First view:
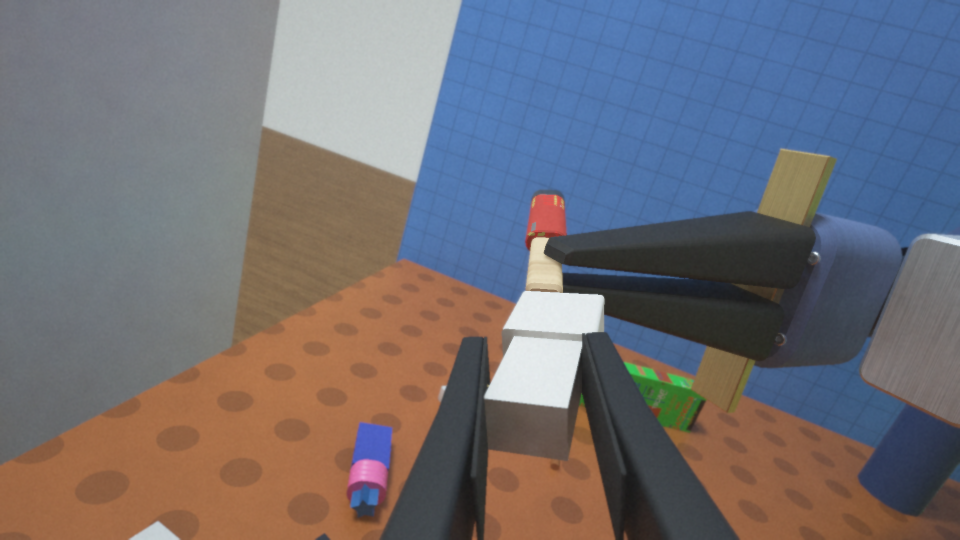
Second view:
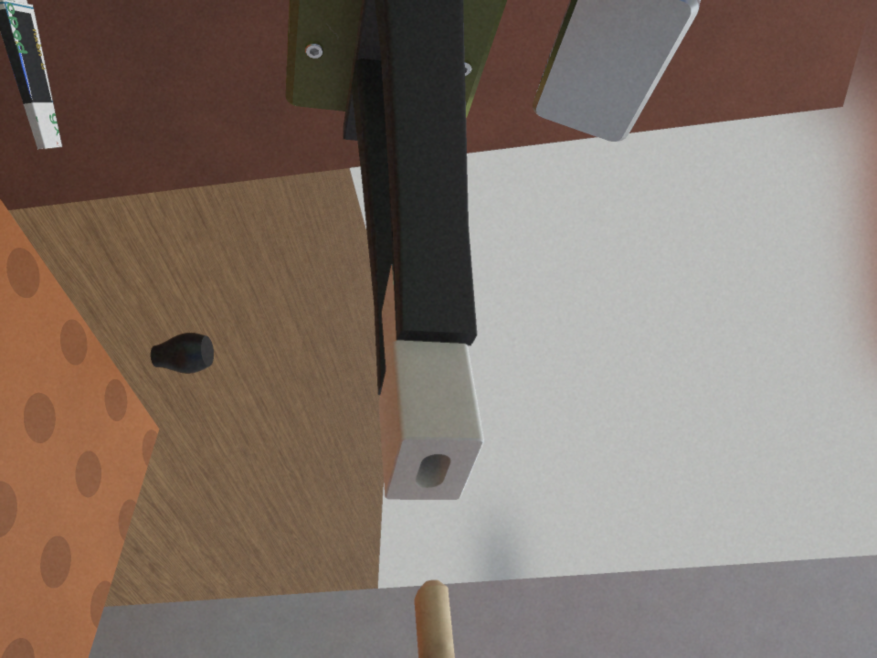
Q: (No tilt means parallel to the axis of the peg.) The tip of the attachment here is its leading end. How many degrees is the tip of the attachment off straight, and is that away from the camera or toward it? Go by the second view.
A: 9°, toward the camera

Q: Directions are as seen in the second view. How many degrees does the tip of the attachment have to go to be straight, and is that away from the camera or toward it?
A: 9°, away from the camera

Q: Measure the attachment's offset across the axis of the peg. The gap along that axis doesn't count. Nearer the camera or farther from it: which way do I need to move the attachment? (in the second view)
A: Farther from it.

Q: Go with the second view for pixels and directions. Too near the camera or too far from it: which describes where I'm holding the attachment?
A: Too near the camera.

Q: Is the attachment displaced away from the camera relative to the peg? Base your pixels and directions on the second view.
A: No

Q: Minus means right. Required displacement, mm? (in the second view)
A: 2 mm

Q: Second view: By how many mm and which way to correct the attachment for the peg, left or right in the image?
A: 2 mm left
